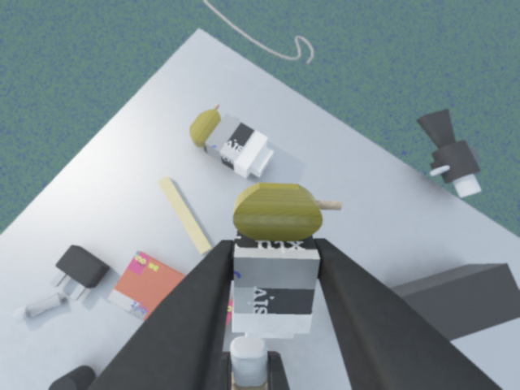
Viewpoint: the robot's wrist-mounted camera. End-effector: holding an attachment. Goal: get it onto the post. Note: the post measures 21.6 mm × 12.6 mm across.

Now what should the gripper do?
Tilt the attachment's rear end 2 degrees left and 8 degrees closer to the camera, pivoting on its leading end. Shift the attachment 11.4 mm left and 5.0 mm closer to the camera. Then push it straight on.
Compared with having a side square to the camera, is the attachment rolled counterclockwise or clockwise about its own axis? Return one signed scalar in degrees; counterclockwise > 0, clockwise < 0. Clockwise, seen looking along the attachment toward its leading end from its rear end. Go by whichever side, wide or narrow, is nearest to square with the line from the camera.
+5
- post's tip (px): [248, 344]
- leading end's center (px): [268, 325]
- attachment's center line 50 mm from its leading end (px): [274, 252]
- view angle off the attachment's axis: 41 degrees
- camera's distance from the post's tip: 19.0 cm
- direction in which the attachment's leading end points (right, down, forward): [-0.04, 0.90, 0.43]
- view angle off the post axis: 30 degrees
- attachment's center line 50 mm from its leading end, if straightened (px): [270, 262]
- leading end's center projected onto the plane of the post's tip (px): [268, 336]
